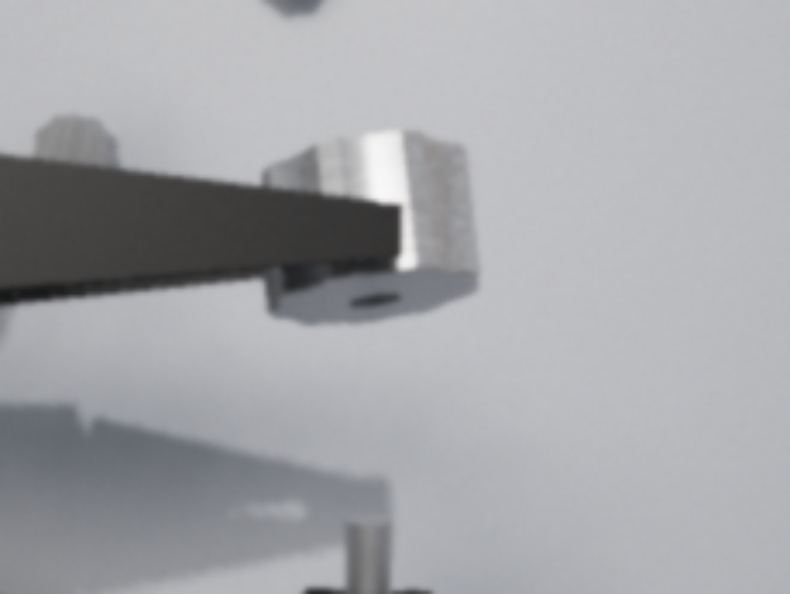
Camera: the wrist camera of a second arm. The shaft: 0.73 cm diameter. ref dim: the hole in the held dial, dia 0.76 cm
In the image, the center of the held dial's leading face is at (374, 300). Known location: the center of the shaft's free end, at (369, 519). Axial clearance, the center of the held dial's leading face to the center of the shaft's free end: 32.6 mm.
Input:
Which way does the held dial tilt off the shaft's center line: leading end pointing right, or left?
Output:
right

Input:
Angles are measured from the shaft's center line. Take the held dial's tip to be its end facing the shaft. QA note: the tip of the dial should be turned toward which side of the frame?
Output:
Left

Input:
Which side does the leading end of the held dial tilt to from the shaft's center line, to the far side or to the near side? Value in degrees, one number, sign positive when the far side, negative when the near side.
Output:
-13

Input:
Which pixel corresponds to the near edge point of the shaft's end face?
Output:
(369, 525)

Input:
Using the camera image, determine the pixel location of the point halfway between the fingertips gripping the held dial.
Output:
(397, 240)

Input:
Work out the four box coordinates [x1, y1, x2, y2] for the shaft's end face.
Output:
[346, 513, 393, 525]

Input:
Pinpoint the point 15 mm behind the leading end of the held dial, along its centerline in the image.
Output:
(362, 194)

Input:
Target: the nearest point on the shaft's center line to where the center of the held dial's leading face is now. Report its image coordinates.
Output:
(374, 300)

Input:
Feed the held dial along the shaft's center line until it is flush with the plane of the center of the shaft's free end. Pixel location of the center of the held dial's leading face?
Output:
(369, 523)

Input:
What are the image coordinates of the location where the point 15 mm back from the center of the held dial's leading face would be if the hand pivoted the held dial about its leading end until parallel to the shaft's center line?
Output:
(376, 187)

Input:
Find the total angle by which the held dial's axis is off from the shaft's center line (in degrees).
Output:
15°
